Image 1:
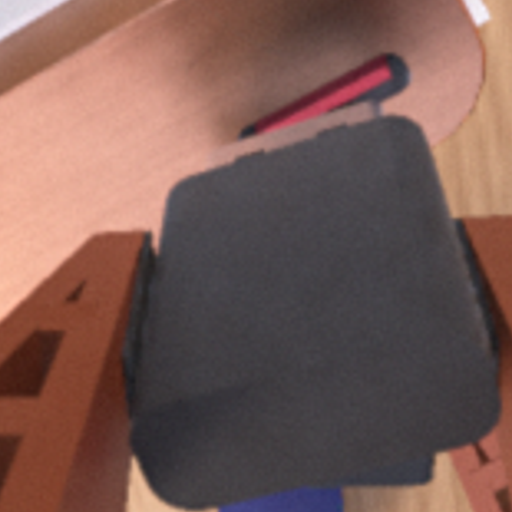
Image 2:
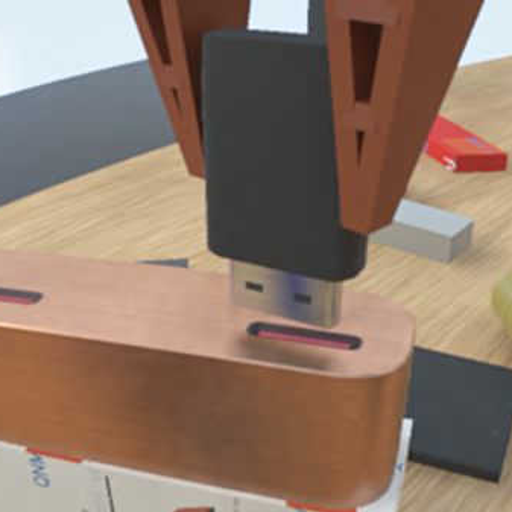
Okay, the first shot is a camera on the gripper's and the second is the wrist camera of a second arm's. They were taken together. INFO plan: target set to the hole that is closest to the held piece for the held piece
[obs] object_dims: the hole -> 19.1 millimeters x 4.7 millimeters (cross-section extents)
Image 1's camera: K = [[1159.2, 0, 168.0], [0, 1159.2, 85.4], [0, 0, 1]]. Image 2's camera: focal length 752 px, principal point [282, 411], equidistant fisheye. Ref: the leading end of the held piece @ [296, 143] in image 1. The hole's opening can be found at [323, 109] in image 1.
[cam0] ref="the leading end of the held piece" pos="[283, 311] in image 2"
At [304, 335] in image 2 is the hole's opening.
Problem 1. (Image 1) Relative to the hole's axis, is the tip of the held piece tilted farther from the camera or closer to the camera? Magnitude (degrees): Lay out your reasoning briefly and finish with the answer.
If it were straight, the held piece would be seen about 25° from end-on
It's seen about 25° from end-on
Its tail end leans 25 - 25 = 0°
Answer: 0°

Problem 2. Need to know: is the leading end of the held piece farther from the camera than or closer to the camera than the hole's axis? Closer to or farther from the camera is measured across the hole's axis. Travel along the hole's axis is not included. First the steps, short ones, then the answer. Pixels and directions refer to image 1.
Image 1: tip at [296, 143], hole at [323, 109]
Image 2: tip at [283, 311], hole at [304, 335]
Let g be the gap along the axis, d the offset away from image 1's camera, and s the offset to the right in image 1
s ≈ -2.9 mm
In image 1 it looks 3.1 mm out along the axis: 0.4 g + 0.91 d + 0.03 s = 3.1
In image 2 it looks 3.7 mm out along the axis: 0.86 g - 0.41 d - 0.32 s = 3.7
Solving: g = 4.0 mm, d = 1.7 mm
Answer: farther

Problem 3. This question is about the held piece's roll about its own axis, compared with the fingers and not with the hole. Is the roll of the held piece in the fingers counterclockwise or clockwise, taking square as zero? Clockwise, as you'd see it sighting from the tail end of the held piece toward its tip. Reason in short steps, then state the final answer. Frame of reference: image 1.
Across its tip, its midline runs from [208, 171] to [388, 115]
Square in the fingers, that would run from [202, 148] to [392, 139]
So it's rolled about 16° counterclockwise
Answer: counterclockwise

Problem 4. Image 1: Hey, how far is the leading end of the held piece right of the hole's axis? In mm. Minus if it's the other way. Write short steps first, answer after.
Tip at [296, 143], hole at [323, 109]
Gap along the axis ≈ 4.0 mm
Pushed straight in, it lands at [295, 126]
Its miss has a component of 28.7 px left
Scale that way ≈ 9.88 px/mm
Offset = 28.7 / 9.88 = 2.9 mm
Answer: -2.9

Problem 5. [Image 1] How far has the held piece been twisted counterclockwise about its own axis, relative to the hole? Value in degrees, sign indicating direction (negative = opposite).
-11

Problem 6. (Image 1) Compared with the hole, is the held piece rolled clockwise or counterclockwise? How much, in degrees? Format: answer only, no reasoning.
11° clockwise

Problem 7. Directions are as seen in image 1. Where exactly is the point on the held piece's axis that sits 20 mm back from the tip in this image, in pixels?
[302, 246]

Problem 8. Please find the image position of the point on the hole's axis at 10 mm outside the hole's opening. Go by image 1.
[327, 152]

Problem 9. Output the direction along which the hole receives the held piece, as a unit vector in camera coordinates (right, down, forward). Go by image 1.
[0.08, -0.38, 0.92]

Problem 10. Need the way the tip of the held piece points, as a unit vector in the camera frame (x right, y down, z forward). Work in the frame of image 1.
[0.08, -0.38, 0.92]

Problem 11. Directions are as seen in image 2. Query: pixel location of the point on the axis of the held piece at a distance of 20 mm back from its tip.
[286, 192]

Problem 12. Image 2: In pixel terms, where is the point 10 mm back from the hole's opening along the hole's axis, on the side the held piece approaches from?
[306, 279]

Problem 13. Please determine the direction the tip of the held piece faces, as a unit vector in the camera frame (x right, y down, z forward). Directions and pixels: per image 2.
[-0.02, 0.80, 0.60]

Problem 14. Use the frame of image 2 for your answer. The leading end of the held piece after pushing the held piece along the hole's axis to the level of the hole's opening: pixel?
[283, 333]
